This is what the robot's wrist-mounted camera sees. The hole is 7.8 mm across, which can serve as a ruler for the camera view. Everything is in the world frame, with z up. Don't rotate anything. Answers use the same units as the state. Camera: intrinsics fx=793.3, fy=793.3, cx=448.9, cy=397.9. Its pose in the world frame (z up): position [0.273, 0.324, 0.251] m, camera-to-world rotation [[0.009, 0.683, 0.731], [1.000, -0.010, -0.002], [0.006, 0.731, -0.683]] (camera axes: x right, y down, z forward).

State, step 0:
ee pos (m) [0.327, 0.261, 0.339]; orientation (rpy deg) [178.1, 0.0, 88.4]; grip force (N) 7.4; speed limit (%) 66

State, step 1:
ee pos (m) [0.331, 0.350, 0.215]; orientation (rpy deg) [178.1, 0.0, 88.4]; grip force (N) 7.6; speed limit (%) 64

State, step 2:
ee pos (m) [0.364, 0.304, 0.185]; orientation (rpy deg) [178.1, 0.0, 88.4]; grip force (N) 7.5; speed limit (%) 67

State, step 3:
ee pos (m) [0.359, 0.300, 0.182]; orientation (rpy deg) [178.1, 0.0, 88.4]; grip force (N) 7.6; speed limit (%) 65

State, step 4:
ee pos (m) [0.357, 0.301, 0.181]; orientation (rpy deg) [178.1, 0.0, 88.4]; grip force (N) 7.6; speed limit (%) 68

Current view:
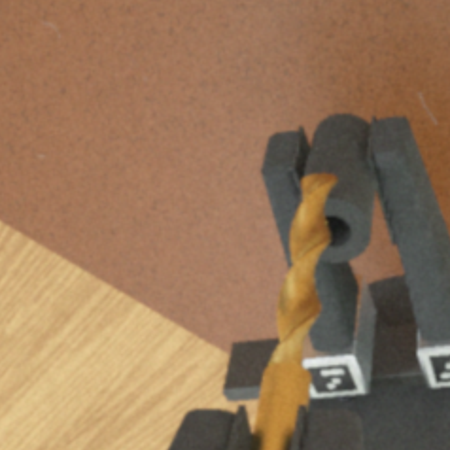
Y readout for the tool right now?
0.301 m
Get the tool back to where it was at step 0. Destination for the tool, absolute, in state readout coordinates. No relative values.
[0.327, 0.261, 0.339]
